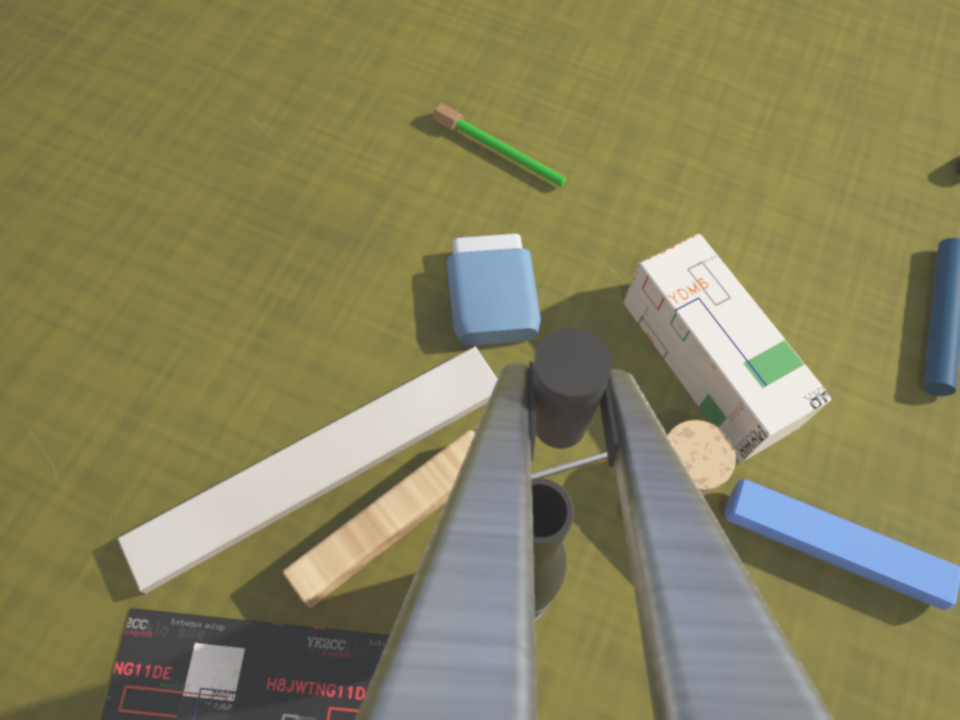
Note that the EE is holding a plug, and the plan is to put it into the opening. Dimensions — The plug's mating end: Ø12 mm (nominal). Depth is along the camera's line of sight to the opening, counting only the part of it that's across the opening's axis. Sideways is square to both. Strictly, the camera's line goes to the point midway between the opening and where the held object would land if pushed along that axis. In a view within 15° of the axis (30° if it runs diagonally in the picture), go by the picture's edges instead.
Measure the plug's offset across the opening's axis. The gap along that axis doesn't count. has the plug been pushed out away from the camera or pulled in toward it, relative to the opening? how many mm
pushed out away from the camera, 6.0 mm
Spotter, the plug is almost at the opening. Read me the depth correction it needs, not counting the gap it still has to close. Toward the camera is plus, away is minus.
+6.0 mm
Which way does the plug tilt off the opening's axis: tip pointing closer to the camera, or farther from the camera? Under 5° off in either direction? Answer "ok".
ok
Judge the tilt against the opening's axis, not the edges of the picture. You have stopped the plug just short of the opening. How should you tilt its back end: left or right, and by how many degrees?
Right, 3.0°
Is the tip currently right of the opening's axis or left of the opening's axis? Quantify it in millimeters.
2.6 mm left
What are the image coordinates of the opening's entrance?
(540, 510)
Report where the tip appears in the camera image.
(559, 423)
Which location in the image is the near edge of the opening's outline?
(530, 535)
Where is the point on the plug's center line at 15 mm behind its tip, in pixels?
(566, 390)
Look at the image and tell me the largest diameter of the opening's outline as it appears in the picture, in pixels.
55
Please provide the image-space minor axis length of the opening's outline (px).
52
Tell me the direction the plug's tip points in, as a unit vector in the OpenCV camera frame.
[0.01, 0.46, 0.89]
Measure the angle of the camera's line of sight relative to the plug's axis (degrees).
23.5
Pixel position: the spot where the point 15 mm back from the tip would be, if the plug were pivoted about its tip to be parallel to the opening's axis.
(570, 393)
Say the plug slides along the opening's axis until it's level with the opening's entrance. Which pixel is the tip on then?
(538, 483)
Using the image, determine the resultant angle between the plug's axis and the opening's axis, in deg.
3.3
